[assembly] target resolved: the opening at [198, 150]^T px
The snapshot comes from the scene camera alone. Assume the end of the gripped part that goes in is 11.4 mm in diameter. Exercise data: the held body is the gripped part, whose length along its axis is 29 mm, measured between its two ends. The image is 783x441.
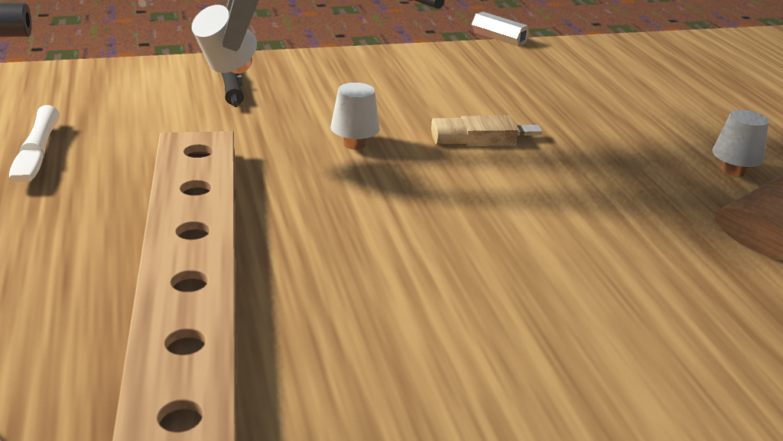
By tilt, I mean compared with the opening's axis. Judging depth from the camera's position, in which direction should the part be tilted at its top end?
Away from the camera's position

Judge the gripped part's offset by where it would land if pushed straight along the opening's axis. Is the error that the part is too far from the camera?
Yes

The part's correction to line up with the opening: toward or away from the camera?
Toward

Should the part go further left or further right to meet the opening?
left

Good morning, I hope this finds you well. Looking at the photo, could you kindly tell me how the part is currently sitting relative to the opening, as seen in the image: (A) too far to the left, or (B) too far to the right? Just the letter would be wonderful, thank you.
B

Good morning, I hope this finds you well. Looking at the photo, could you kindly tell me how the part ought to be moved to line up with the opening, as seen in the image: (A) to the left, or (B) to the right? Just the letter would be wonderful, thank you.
A

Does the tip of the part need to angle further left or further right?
Further left

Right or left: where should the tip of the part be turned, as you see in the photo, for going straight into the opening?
left

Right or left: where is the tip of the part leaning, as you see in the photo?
right
